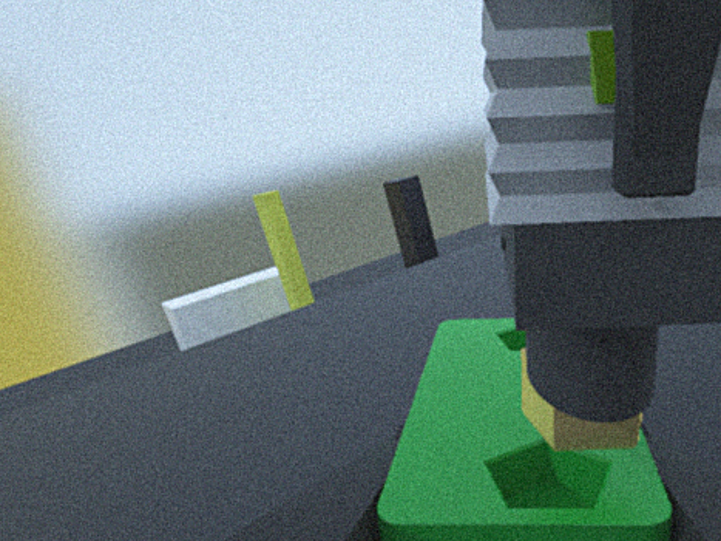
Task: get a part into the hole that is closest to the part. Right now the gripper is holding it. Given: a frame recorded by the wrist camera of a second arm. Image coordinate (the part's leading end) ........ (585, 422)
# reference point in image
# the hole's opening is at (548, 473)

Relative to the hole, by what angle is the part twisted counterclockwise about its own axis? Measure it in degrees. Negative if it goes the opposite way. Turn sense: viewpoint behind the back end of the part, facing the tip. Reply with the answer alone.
3
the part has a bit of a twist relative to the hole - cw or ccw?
ccw
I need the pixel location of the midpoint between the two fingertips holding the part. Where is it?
(598, 166)
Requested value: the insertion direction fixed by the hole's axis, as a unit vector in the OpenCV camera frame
[0.04, 0.94, 0.35]
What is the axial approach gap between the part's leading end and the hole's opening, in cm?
1.1
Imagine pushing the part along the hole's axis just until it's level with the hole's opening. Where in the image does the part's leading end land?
(584, 473)
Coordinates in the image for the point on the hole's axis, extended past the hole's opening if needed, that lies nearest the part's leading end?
(548, 422)
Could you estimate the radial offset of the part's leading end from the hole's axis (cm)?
0.7
